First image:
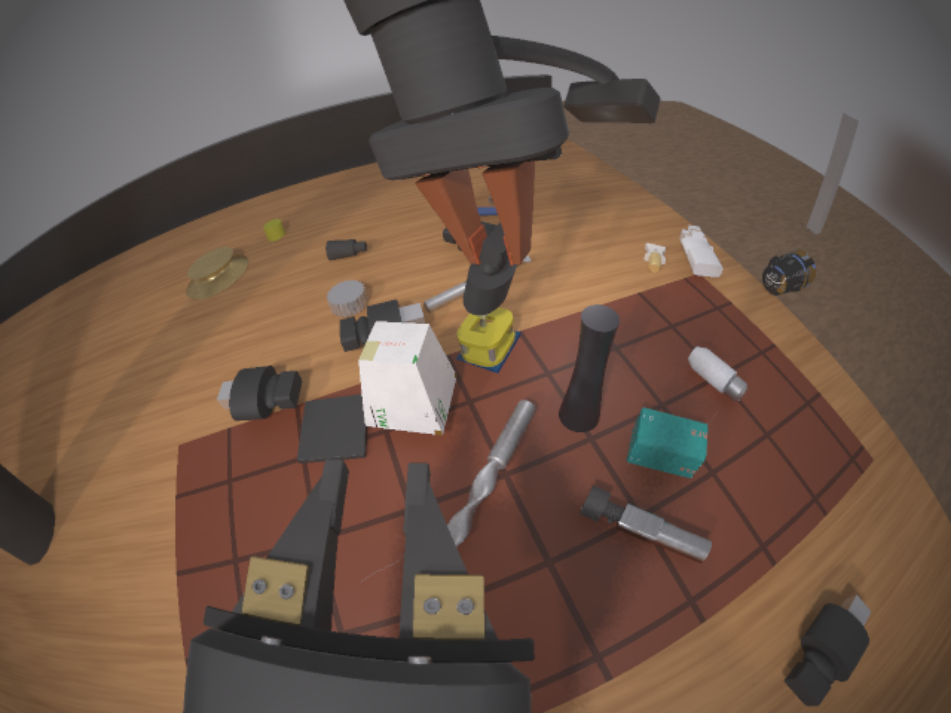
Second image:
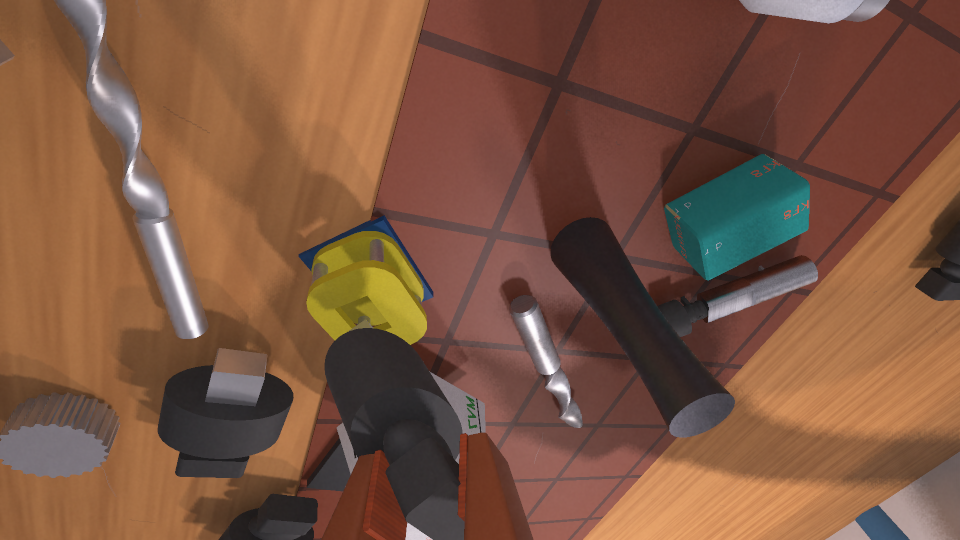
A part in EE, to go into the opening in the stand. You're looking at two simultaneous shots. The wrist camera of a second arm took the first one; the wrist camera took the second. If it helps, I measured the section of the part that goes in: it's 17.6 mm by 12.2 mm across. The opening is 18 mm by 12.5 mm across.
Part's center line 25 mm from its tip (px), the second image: [389, 396]
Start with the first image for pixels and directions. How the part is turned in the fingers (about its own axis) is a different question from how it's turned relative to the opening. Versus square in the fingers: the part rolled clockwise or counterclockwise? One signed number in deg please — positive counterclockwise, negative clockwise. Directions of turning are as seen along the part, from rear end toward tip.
-1
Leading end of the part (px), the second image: [363, 344]
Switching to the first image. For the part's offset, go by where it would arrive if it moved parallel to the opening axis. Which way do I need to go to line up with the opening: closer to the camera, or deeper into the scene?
Closer to the camera.
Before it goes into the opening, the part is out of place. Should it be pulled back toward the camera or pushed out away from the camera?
Pulled back
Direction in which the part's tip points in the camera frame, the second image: [-0.48, -0.50, 0.72]
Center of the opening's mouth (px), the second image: [364, 318]
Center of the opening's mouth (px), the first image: [482, 323]
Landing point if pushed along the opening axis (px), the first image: [484, 322]
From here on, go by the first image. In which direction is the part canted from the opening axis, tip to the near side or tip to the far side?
Far side
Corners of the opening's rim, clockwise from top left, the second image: [334, 308], [367, 295], [392, 327], [361, 339]
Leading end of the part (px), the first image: [482, 308]
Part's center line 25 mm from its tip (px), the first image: [488, 283]
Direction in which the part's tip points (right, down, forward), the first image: [-0.16, 0.54, 0.82]
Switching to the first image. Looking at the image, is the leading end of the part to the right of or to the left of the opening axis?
Right
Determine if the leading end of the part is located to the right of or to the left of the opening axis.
Right
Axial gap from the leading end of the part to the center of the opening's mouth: 14 mm
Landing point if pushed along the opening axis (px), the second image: [363, 314]
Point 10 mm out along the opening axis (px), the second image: [363, 339]
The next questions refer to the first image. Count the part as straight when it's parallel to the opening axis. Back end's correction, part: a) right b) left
b
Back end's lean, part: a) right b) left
a
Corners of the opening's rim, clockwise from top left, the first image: [480, 314], [495, 317], [485, 333], [469, 330]
